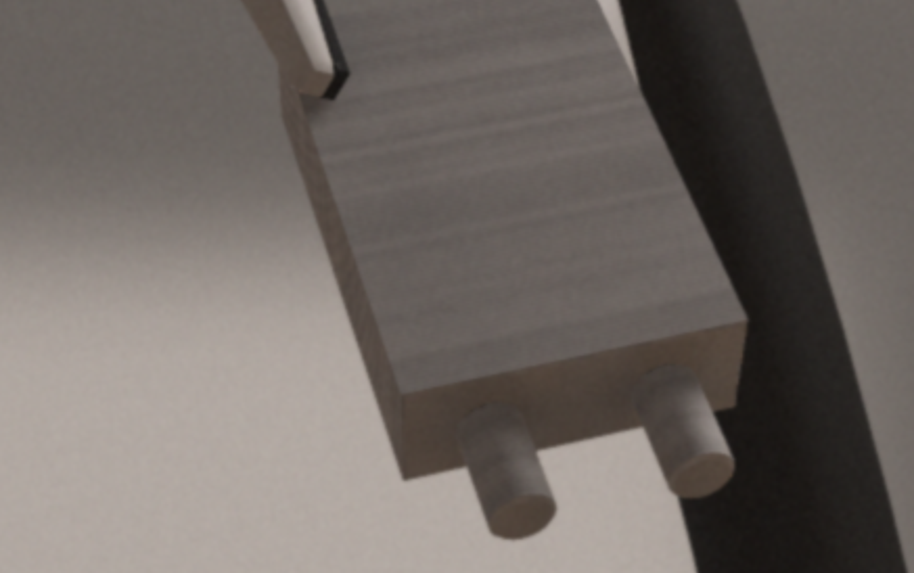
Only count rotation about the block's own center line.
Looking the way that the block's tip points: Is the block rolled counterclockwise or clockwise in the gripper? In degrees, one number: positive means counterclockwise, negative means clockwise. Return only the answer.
-27.9
